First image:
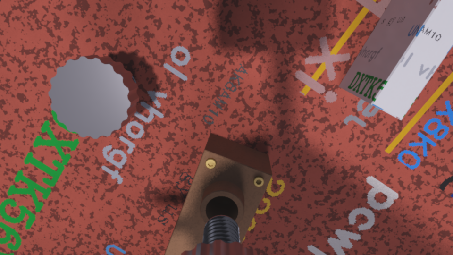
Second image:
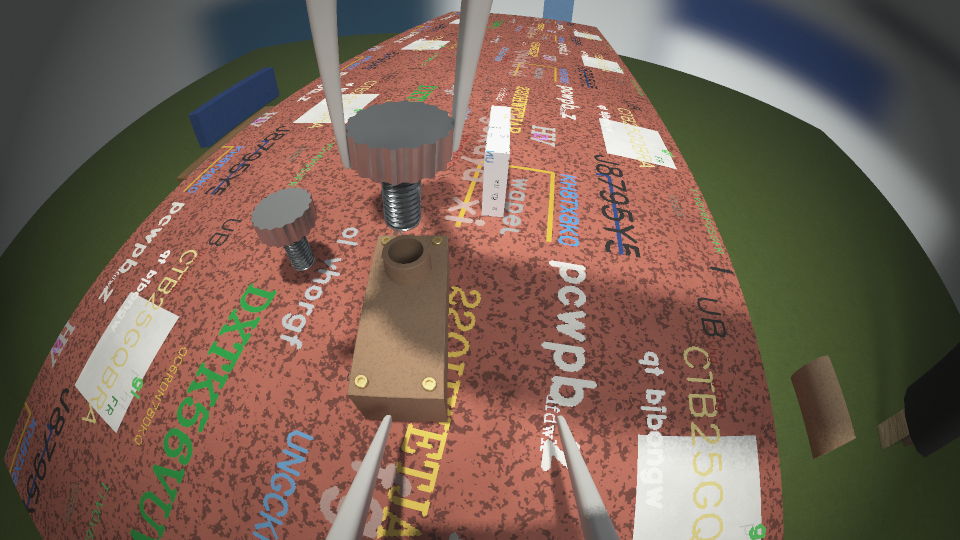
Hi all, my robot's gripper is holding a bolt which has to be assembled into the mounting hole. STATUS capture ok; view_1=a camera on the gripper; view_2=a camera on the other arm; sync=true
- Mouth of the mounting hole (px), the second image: (405, 250)
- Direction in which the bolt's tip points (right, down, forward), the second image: [-0.11, 0.65, 0.75]
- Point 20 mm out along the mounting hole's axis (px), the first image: (218, 233)
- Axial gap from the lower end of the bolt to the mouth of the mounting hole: 17.7 mm
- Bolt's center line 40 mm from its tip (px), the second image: (399, 136)
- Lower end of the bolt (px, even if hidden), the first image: (221, 229)

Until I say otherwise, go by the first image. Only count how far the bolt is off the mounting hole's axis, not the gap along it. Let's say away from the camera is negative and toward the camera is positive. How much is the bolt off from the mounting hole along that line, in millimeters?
+0.9 mm

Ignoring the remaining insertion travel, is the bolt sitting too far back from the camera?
No.
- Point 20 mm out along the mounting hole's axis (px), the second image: (400, 217)

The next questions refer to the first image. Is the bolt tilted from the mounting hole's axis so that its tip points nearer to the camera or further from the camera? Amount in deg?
Nearer, 3°

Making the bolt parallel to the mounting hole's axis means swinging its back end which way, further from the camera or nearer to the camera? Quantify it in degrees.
Nearer, 3°
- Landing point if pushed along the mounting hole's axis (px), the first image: (223, 209)
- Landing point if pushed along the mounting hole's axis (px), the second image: (407, 248)
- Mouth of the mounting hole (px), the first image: (221, 211)
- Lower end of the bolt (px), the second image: (402, 219)
